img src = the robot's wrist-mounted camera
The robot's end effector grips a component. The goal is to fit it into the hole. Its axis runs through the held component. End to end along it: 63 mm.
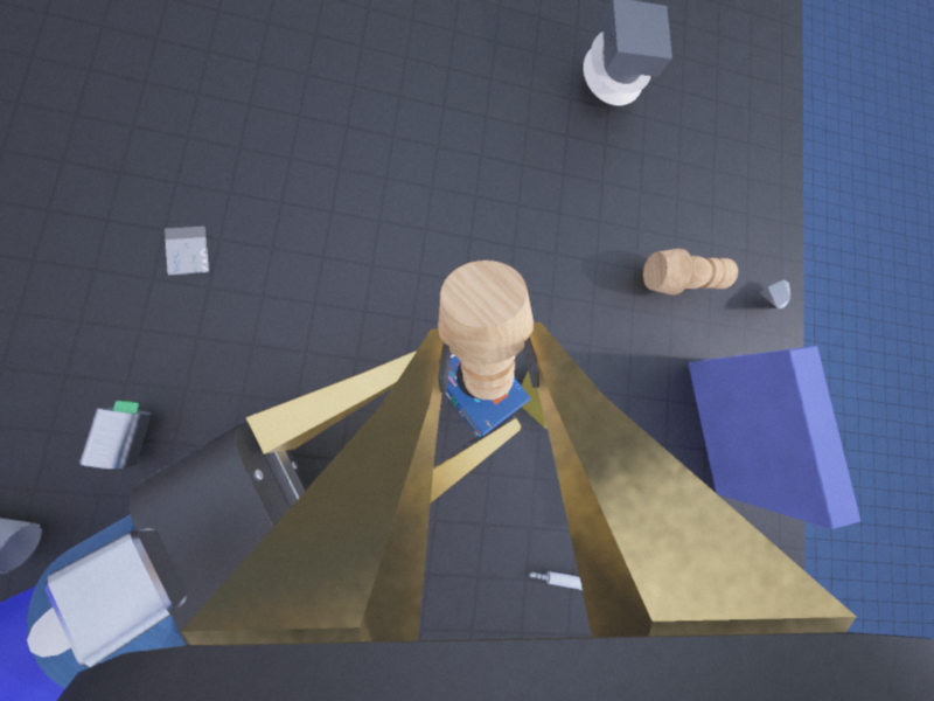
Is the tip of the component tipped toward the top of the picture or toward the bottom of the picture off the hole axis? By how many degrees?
17° down
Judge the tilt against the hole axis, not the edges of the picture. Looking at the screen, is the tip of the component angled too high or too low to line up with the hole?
Too low
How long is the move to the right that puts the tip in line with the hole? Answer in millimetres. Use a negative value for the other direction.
-2.2
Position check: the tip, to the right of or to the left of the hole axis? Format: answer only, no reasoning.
right
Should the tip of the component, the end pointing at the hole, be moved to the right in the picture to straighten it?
No
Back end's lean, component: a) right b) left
b
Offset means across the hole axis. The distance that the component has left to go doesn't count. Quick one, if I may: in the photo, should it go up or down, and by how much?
Up, 4.3 mm
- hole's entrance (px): [478, 376]
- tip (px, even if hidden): [488, 378]
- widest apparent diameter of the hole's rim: 45 px
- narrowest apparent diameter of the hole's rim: 43 px
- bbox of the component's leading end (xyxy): [465, 358, 512, 399]
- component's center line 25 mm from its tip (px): [486, 350]
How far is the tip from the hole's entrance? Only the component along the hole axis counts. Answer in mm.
Unclear when looking along the axis: probably 6 to 27 mm. A look from the side would settle it.
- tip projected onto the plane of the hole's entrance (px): [482, 384]
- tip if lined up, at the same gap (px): [483, 369]
